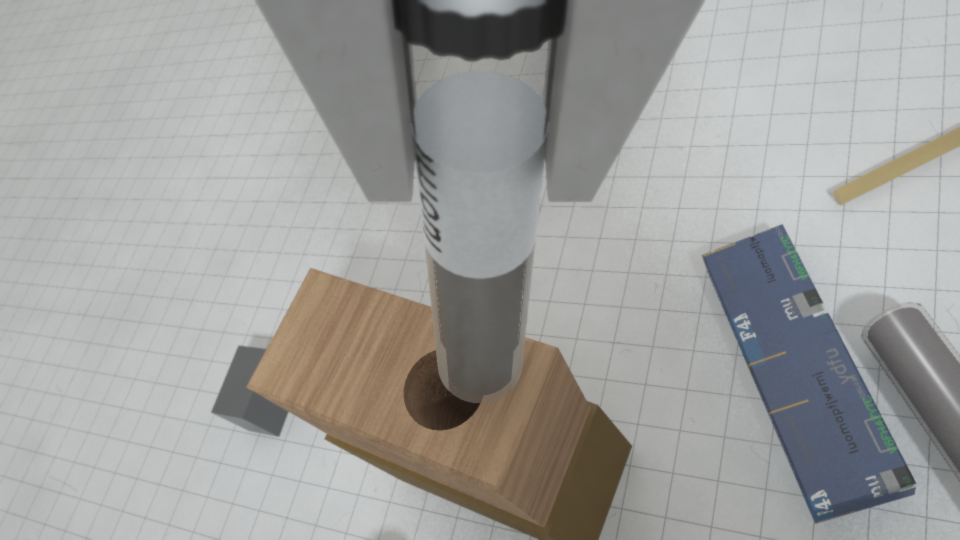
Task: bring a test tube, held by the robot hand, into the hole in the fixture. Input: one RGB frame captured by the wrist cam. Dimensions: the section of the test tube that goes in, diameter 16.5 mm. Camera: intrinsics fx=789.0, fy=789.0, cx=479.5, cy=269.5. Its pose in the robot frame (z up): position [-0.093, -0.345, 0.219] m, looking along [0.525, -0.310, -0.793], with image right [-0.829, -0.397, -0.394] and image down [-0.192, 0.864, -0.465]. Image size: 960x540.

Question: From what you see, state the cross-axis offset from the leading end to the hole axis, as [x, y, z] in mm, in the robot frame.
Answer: [7.7, 5.6, 1.1]
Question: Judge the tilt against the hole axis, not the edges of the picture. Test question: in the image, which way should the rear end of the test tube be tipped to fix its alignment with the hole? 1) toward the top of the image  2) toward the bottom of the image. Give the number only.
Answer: 2
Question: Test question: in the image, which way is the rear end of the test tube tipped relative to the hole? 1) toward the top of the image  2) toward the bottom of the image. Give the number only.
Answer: 1
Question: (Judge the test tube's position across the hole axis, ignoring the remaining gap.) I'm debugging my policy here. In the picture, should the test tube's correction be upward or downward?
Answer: Downward
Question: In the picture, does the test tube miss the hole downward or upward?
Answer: It misses upward in the picture.
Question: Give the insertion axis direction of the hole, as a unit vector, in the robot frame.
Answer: [0.14, 0.00, -0.99]
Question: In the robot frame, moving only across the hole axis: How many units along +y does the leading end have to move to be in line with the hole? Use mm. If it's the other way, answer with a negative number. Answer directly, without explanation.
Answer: 5.6
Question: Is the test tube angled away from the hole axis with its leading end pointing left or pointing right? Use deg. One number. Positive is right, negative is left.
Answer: -16
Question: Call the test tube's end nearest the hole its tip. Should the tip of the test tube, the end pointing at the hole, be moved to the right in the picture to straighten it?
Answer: Yes
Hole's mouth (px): (443, 388)
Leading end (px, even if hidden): (479, 365)
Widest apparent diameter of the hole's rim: 86 px
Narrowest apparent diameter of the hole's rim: 77 px
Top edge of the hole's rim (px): (444, 348)
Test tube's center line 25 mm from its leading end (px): (479, 303)
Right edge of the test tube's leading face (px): (517, 366)
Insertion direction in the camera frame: [0.27, 0.43, 0.86]
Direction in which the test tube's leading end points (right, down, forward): [0.00, 0.53, 0.85]
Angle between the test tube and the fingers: 0°
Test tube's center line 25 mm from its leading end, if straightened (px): (439, 317)
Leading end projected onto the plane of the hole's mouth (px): (487, 375)
